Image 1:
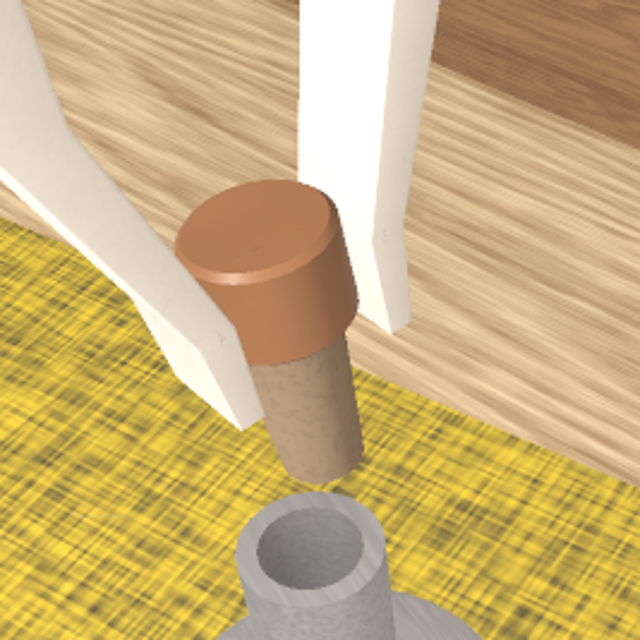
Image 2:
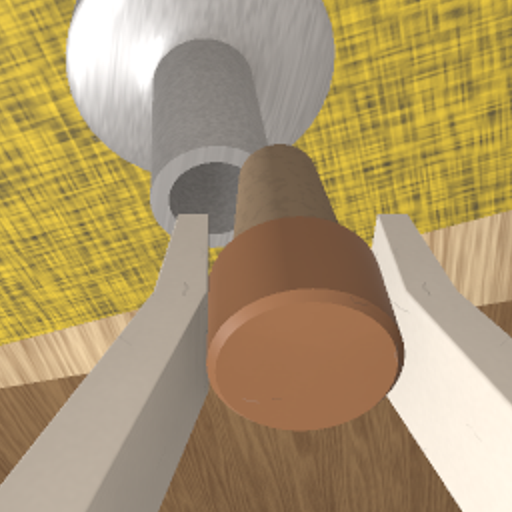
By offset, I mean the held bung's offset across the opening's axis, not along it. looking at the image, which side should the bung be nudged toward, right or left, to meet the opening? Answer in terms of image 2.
left
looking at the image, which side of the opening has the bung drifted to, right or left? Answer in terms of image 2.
right
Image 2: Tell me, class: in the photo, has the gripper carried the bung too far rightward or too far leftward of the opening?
It has carried it too far rightward.
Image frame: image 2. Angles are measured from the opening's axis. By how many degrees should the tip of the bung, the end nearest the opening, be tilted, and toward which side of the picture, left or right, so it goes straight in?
3° to the left
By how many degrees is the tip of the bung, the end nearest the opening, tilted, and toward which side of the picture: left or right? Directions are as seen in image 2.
3° to the right
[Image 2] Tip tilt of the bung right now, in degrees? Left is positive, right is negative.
-3°
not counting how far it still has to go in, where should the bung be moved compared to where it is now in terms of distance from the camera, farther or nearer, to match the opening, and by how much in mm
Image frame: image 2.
farther, 7 mm
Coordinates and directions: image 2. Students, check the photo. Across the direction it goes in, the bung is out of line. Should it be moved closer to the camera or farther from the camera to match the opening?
Farther
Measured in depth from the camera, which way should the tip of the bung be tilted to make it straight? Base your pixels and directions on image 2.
Toward the camera
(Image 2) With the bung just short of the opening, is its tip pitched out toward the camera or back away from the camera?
Back away from the camera
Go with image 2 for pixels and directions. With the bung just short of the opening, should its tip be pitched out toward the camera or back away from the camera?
Out toward the camera
